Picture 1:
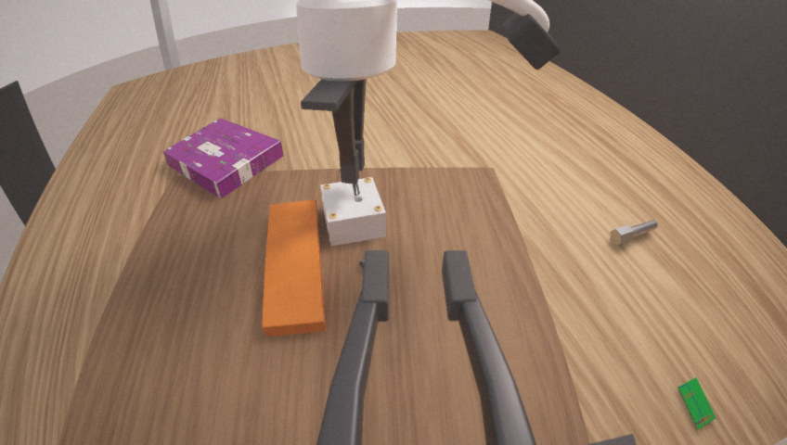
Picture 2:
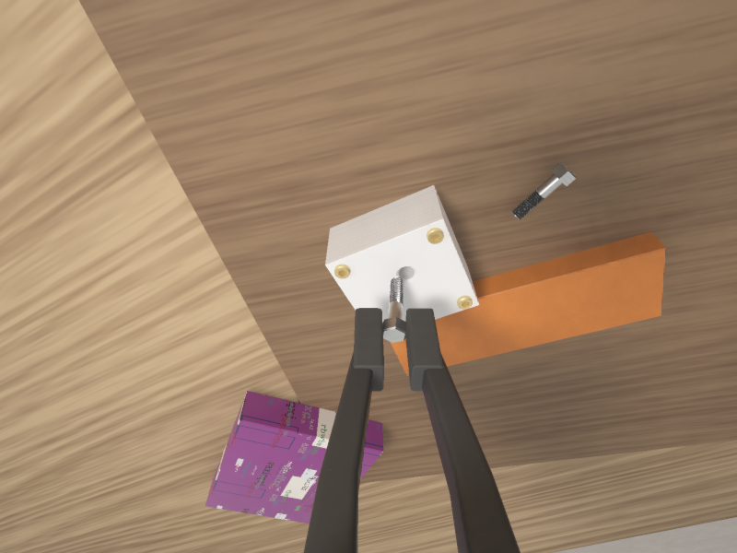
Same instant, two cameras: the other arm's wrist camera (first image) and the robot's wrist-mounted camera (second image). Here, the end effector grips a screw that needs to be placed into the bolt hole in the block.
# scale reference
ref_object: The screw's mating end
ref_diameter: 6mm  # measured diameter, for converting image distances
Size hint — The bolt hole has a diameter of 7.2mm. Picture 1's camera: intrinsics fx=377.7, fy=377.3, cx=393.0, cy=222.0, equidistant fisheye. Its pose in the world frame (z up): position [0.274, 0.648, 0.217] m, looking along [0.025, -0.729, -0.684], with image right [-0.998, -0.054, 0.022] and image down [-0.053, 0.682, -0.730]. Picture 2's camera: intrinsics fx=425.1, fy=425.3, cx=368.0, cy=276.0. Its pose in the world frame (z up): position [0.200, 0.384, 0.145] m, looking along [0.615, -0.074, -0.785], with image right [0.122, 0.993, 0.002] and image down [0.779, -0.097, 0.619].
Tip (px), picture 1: [357, 194]
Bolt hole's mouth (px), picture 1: [358, 199]
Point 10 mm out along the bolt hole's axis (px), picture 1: [357, 190]
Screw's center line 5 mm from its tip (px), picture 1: [356, 189]
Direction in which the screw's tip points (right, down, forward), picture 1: [0.11, 0.80, 0.59]
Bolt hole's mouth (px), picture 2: [406, 274]
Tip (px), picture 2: [397, 281]
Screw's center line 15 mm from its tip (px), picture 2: [395, 307]
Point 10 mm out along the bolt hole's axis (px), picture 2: [408, 289]
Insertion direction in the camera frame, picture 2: [0.00, -0.62, 0.79]
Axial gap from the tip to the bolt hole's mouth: 0.0020 m
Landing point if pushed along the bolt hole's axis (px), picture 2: [397, 278]
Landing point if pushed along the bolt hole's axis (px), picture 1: [357, 195]
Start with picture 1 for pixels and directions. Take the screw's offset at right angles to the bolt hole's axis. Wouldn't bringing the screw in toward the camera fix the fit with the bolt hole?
Yes
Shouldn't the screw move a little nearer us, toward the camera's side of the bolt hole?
Yes
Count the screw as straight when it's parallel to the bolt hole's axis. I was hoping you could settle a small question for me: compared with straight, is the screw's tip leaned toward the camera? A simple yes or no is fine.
Yes
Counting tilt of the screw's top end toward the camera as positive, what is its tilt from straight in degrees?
-8°
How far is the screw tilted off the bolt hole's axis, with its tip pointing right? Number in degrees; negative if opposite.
7
